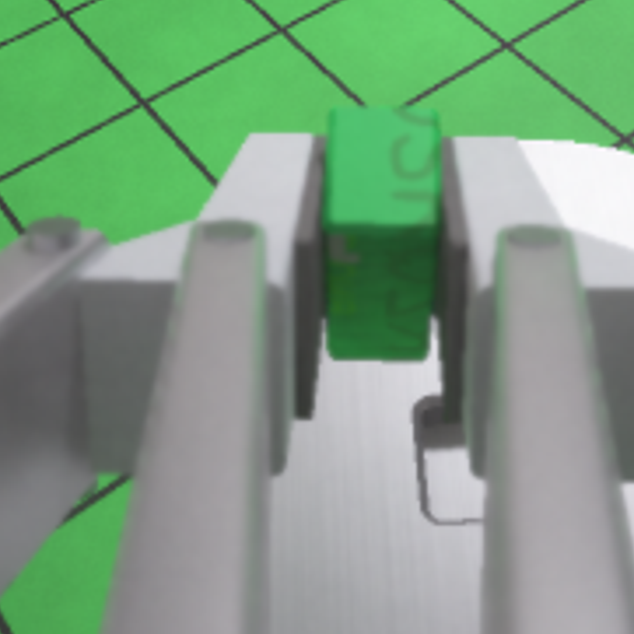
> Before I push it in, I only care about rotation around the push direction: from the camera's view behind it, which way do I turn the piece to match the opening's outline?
Counterclockwise
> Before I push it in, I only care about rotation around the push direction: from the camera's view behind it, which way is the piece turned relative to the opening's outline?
Clockwise
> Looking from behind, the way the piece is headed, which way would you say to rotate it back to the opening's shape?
Counterclockwise.
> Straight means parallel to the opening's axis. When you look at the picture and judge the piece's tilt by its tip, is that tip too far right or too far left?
The tip is too far left.
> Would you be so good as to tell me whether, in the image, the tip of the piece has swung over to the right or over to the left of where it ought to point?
It has swung 2° over to the left.
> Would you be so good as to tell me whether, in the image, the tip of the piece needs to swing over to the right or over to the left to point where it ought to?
It needs to swing 2° over to the right.
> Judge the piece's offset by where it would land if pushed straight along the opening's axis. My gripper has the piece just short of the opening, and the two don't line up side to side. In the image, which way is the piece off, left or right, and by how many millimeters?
Left, 13.0 mm
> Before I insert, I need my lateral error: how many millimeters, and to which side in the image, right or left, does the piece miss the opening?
13.0 mm, left
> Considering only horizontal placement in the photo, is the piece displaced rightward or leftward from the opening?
It's displaced leftward.
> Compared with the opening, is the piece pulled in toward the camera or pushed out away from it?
Pulled in
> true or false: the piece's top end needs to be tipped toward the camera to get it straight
false
